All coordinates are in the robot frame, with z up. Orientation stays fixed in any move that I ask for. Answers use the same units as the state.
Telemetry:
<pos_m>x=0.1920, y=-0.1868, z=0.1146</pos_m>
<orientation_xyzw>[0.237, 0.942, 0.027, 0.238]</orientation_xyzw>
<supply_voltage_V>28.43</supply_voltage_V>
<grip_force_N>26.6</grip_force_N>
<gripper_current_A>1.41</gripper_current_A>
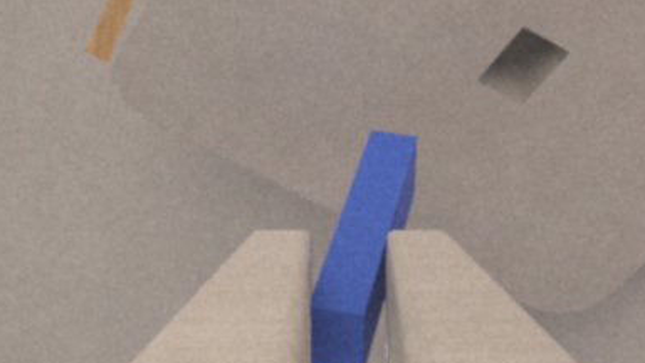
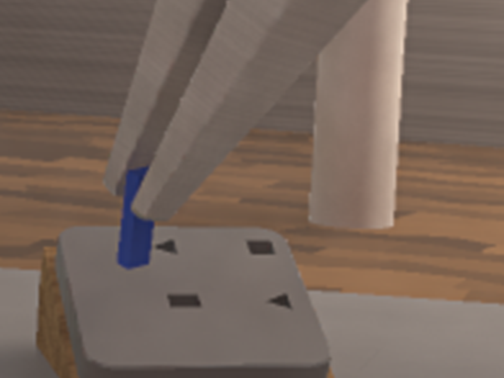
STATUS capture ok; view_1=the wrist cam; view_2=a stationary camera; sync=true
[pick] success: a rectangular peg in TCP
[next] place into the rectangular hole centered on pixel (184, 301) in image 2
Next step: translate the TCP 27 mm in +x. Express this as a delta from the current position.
x=0.0270, y=0.0000, z=0.0000

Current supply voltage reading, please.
28.43 V
